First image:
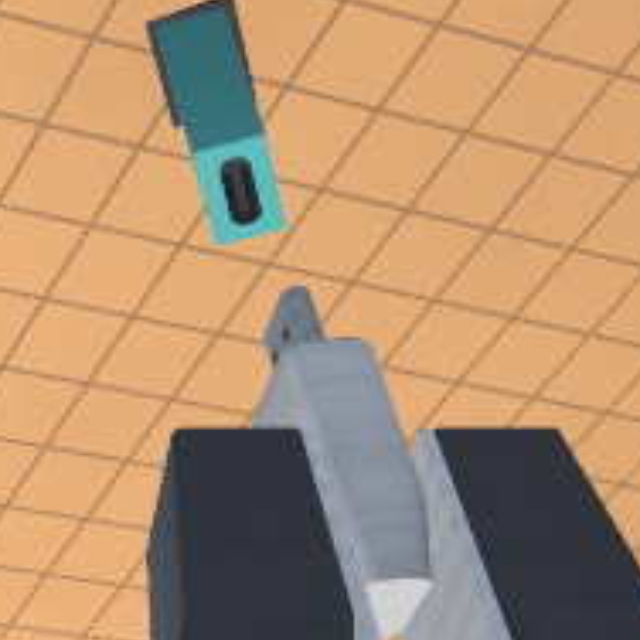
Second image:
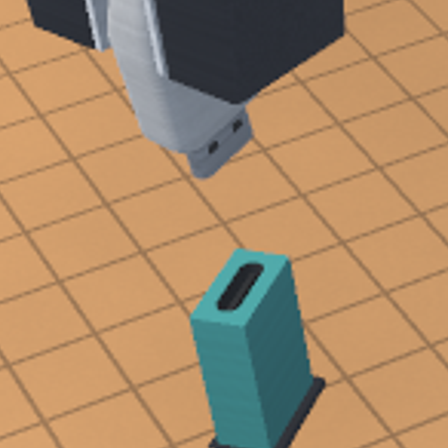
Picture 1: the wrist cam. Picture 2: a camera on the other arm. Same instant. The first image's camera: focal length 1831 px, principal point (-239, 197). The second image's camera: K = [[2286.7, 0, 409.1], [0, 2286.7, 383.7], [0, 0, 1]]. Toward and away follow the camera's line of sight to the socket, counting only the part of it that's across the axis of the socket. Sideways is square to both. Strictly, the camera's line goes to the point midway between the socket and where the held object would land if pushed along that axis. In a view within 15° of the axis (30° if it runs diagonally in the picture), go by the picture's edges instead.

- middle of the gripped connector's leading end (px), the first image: (285, 312)
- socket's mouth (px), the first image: (240, 191)
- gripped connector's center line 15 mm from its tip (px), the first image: (336, 471)
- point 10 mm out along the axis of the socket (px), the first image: (265, 270)
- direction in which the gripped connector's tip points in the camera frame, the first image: [-0.09, -0.78, 0.62]
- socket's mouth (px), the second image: (239, 286)
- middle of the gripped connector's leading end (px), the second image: (223, 154)
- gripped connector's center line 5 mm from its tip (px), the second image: (212, 119)
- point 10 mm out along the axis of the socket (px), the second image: (224, 211)
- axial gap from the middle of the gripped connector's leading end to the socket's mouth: 16 mm
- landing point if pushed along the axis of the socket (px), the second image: (249, 279)
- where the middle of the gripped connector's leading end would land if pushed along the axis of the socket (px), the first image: (244, 179)

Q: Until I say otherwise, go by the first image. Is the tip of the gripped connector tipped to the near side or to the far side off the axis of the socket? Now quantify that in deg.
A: 10 degrees to the near side

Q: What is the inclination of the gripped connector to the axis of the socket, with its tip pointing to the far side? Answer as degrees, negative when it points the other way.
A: -10

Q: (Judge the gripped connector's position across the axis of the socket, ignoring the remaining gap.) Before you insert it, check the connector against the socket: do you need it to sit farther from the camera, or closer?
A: Farther

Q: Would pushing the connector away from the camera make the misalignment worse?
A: No

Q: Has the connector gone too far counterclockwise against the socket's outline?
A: No

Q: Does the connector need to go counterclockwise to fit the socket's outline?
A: Yes

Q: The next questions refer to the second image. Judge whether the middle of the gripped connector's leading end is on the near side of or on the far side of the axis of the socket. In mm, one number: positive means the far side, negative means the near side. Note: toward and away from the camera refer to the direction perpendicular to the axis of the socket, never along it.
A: 1

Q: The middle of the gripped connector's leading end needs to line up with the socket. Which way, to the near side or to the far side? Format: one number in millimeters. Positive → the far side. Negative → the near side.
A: -1

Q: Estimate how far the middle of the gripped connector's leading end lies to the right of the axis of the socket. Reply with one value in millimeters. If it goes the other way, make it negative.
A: 1

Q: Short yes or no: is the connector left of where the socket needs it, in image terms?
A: No

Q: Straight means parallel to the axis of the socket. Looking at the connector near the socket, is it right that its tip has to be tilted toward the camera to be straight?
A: Yes

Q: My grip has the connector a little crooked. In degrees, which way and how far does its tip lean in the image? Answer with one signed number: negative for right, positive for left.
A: -4°
